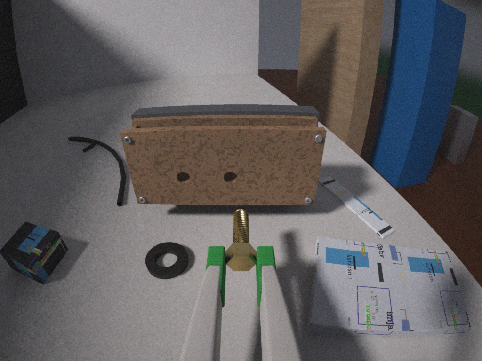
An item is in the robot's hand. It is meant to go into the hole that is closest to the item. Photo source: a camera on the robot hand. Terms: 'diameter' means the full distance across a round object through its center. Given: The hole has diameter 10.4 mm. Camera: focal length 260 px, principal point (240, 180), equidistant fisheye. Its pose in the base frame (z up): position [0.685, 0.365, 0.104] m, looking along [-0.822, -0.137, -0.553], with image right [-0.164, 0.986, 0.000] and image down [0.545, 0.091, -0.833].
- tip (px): (240, 214)
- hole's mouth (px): (230, 177)
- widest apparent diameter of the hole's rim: 14 px
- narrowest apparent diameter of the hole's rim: 12 px
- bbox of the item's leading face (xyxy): [233, 208, 248, 219]
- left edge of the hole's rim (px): (223, 177)
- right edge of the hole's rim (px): (237, 177)
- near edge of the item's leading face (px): (241, 208)
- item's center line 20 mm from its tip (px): (240, 235)
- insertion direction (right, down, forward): [0.00, -0.55, 0.83]
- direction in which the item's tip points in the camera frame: [0.00, -0.55, 0.83]
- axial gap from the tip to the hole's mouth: 3.24 cm
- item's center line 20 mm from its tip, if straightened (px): (240, 235)

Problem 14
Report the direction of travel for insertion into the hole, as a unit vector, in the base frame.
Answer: [-0.99, -0.16, 0.00]

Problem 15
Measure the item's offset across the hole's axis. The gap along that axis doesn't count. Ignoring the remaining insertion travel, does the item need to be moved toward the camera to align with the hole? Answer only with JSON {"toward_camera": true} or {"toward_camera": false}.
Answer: {"toward_camera": true}

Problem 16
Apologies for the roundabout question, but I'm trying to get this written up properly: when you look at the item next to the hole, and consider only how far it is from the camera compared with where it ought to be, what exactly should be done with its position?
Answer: Move it closer to the camera

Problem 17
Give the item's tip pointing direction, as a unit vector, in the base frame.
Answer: [-0.99, -0.16, 0.00]

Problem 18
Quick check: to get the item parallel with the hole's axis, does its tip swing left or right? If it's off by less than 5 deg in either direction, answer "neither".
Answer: neither

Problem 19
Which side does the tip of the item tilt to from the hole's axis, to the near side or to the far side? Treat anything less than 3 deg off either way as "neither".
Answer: neither

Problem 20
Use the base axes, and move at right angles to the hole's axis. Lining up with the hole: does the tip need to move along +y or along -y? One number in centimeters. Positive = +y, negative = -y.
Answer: -0.78
